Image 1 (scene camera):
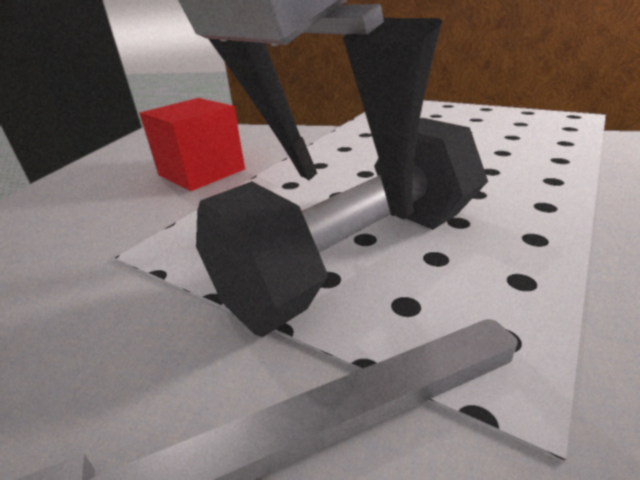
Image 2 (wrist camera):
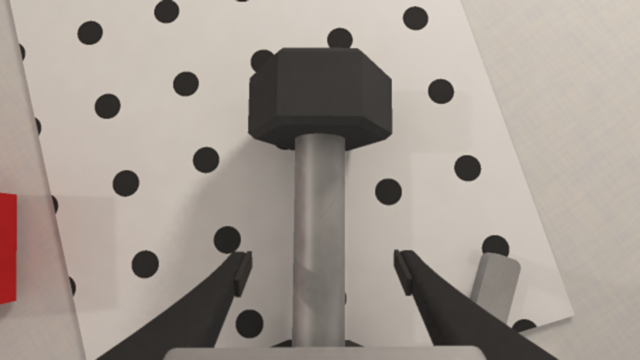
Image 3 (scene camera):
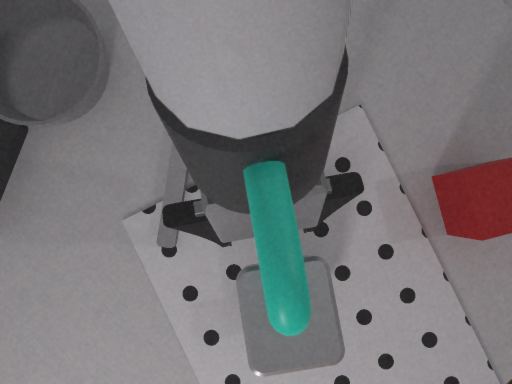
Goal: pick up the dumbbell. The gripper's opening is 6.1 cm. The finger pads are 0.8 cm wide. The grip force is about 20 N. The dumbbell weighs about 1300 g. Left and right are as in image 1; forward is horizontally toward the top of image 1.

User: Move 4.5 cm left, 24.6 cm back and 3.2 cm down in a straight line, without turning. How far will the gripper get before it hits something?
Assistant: About 3.3 cm
